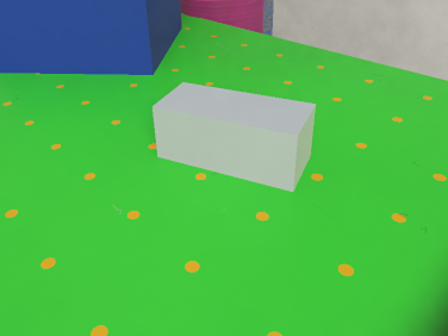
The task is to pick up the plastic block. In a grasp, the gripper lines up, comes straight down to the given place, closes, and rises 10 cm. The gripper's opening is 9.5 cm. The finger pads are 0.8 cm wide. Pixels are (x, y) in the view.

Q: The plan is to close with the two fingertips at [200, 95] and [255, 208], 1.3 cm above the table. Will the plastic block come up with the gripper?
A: Yes
